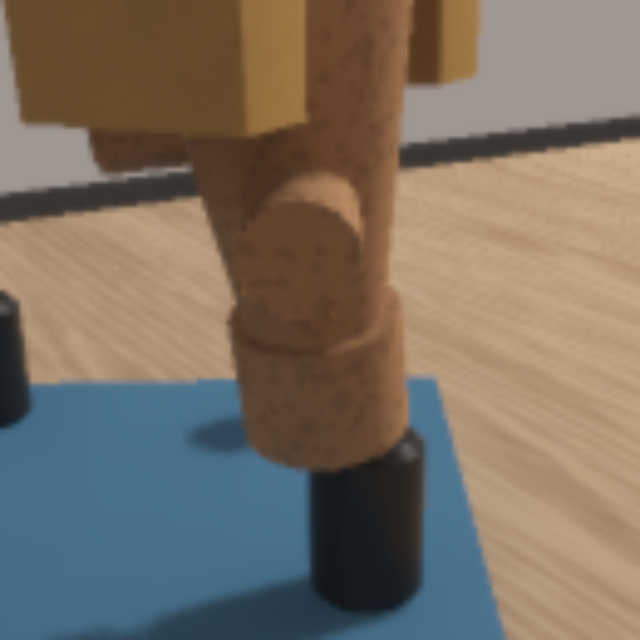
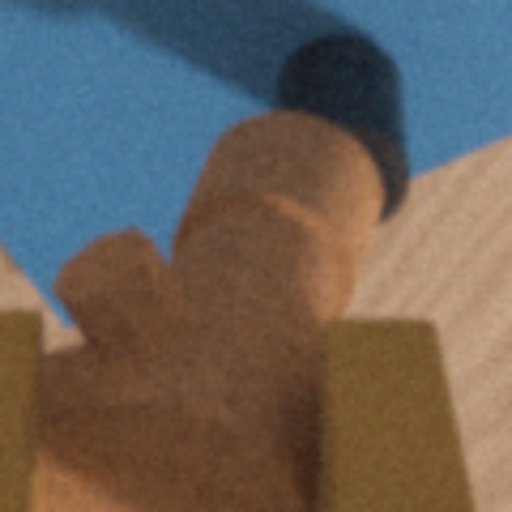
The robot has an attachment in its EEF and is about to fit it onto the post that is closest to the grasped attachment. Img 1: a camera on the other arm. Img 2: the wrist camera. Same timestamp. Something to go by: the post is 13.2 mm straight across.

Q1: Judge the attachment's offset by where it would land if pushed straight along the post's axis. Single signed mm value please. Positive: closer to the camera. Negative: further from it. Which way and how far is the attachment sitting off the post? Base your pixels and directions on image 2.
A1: 2.5
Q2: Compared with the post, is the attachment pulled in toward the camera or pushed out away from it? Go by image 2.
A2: Pulled in
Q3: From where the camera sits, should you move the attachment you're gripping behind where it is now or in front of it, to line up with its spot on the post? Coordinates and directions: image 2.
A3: Behind
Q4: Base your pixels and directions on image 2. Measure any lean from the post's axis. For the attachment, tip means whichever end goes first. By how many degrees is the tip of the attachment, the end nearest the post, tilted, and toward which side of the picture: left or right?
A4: 13.3° to the right
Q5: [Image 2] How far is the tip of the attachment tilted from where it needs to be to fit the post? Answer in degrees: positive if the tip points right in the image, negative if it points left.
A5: +13.3°
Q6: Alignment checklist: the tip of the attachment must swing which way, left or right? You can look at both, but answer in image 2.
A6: left
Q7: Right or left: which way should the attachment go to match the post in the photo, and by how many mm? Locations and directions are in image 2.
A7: Right, 5.0 mm
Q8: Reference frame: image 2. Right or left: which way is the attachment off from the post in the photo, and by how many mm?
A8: Left, 5.0 mm
